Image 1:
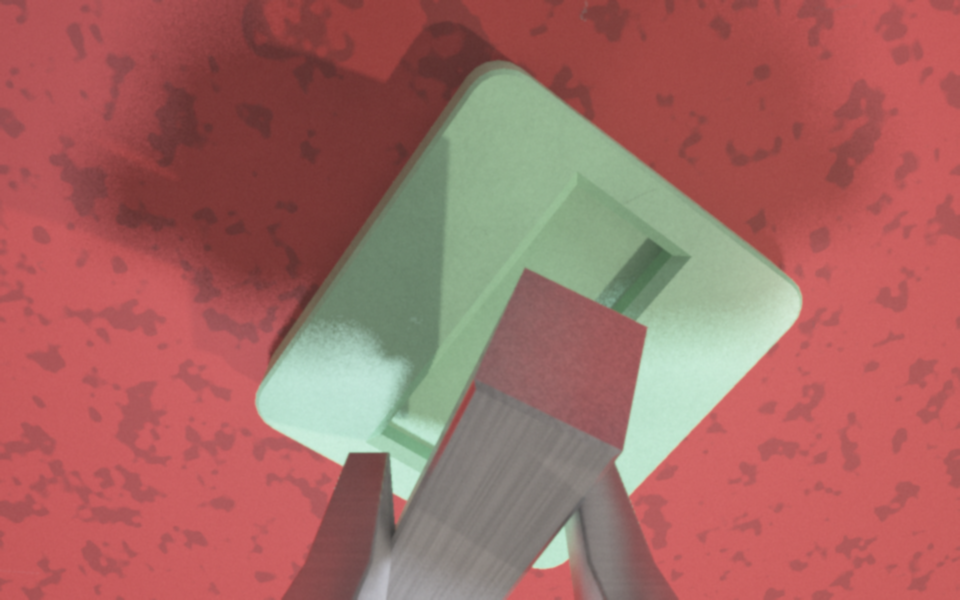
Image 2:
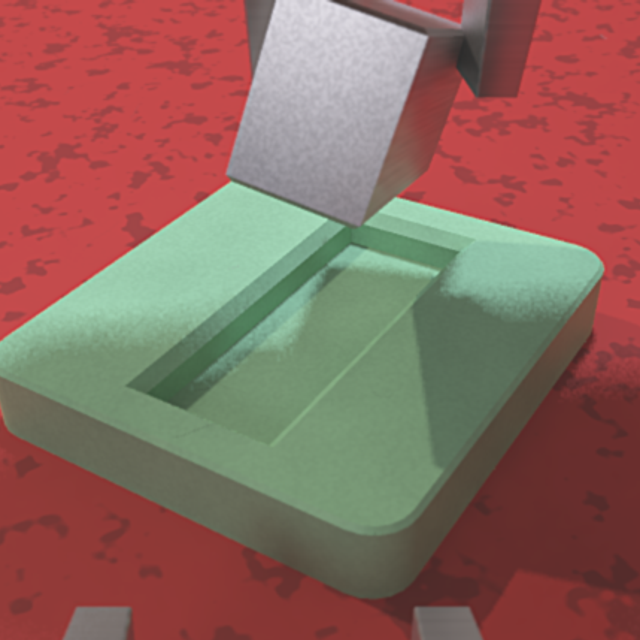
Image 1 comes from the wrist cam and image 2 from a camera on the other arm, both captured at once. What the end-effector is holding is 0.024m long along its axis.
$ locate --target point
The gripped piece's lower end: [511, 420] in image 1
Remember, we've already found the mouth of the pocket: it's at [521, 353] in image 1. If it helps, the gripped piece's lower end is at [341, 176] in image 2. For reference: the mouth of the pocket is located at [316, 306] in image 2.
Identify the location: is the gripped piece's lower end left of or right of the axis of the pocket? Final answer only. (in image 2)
right
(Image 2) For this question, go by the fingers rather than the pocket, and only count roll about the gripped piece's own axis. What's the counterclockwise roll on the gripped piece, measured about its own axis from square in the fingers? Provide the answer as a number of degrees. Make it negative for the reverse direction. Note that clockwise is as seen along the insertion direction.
-20
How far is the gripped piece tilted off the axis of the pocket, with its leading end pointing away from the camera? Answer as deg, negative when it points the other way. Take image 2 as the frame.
-15
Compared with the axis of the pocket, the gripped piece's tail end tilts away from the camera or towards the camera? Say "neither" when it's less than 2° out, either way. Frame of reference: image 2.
away
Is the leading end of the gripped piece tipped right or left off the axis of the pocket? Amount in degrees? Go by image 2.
left, 19°
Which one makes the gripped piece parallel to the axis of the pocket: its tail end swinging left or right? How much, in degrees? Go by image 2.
left, 19°
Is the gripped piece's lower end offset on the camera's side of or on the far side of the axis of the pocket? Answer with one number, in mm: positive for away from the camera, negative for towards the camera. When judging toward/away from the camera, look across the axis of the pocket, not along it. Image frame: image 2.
0.4
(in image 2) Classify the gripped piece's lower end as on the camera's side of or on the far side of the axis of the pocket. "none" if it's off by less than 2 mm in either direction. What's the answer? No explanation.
none
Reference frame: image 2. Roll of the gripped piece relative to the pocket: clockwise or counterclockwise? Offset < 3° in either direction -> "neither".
counterclockwise
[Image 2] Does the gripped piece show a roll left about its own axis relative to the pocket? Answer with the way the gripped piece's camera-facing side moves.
no
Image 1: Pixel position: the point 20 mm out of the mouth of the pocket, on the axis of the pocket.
[535, 412]
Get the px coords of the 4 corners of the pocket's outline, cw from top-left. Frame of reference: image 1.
[578, 187], [675, 259], [473, 492], [379, 439]
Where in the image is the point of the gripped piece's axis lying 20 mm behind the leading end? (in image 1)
[472, 524]
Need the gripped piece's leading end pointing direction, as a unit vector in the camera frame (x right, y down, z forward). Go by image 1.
[0.29, -0.57, 0.77]
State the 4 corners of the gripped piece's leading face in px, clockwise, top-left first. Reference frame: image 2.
[231, 181], [333, 139], [421, 173], [353, 229]
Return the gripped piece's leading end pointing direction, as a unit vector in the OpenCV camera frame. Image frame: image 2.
[-0.30, 0.86, 0.41]
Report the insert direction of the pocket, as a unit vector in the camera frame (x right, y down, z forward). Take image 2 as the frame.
[0.04, 0.78, 0.63]
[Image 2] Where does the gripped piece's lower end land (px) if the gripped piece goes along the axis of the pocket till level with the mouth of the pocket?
[340, 304]
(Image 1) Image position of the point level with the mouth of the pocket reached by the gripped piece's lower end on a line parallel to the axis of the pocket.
[500, 353]
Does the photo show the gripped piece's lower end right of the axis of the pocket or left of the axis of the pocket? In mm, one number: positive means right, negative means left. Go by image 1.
-3.9
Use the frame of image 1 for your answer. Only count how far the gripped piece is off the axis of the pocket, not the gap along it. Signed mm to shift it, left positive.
-3.9 mm
